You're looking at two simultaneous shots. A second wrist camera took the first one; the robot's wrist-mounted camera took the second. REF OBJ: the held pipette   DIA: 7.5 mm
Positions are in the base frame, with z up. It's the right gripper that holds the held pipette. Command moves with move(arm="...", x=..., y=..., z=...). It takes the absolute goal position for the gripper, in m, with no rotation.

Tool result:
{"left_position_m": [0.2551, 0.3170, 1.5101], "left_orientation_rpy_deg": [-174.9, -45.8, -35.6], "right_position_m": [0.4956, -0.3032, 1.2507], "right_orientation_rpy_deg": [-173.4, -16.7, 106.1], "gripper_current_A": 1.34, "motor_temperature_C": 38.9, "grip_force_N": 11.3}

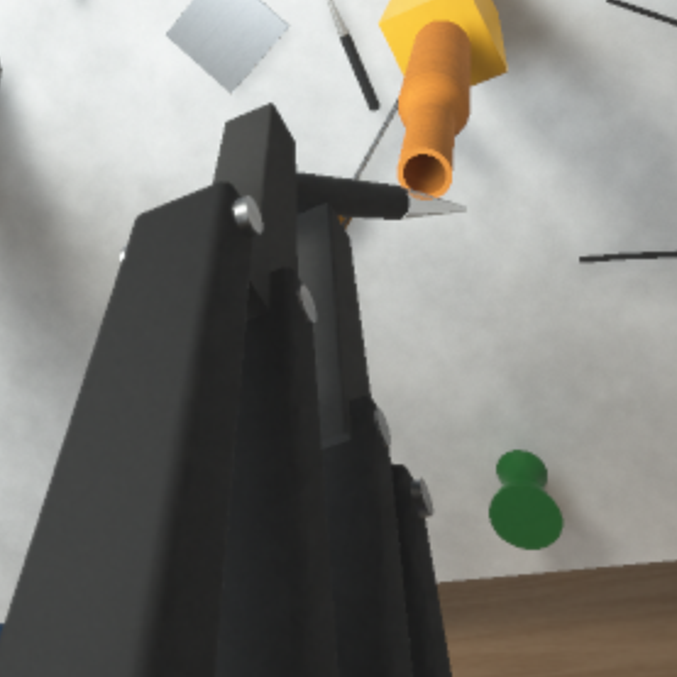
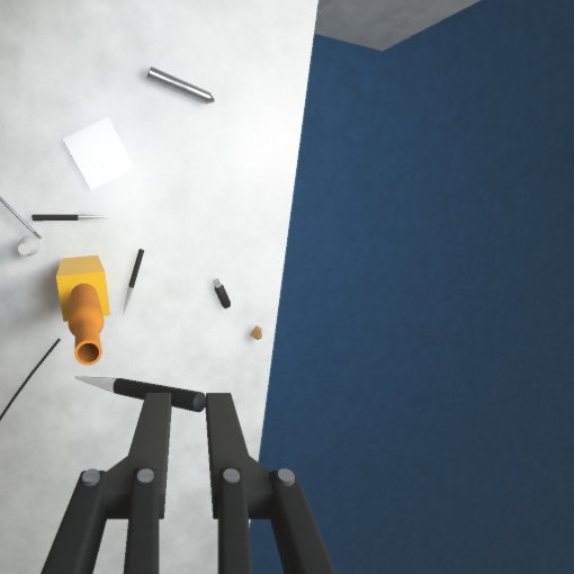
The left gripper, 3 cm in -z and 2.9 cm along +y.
move(arm="left", x=0.2551, y=0.3460, z=1.4801)
